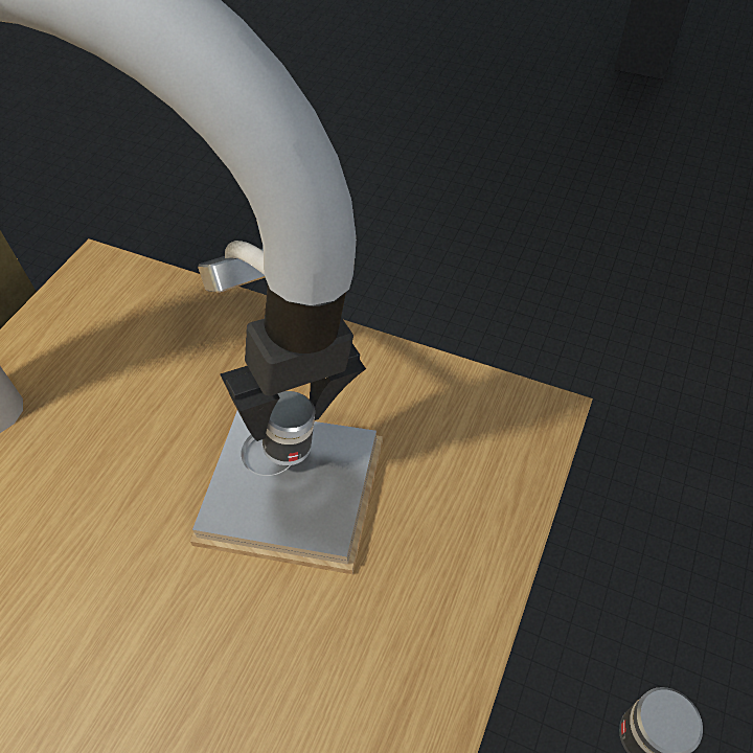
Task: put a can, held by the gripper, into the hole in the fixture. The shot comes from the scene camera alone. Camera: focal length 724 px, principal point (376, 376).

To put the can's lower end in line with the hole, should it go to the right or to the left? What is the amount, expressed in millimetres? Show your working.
Leading end at (286, 446), hole at (269, 450)
Gap along the axis ≈ 13.7 mm
Pushed straight in, it lands at (288, 454)
Its miss has a component of 17.3 px to the right
Scale that way ≈ 1.18 px/mm
Offset = 17.3 / 1.18 = 14.7 mm
=> Left, 14.7 mm

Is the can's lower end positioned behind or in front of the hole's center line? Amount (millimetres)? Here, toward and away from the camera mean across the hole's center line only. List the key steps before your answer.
Leading end at (286, 446), hole at (269, 450)
Gap along the axis ≈ 13.7 mm
Pushed straight in, it lands at (288, 454)
Its miss has a component of 9.1 px toward the viewer
Scale that way ≈ 0.99 px/mm
Offset = 9.1 / 0.99 = 9.2 mm
=> In front, 9.2 mm

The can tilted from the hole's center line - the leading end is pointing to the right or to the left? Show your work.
Leading end at (286, 446)
50 mm back along its center line: (289, 410)
If it were straight, that would be at (278, 413)
The difference has a component of 11.7 px to the right
At about 1.29 px/mm, that's 11.7 / 1.29 = 9.1 mm
Its top leans asin(9.1 / 50) = 10° that way, so its leading end points to the left
=> Left
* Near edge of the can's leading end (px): (291, 464)
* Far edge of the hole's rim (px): (264, 429)
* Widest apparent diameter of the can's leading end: 44 px
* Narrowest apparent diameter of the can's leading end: 36 px
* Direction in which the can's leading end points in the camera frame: [-0.14, 0.64, 0.75]
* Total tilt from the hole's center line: 10 degrees
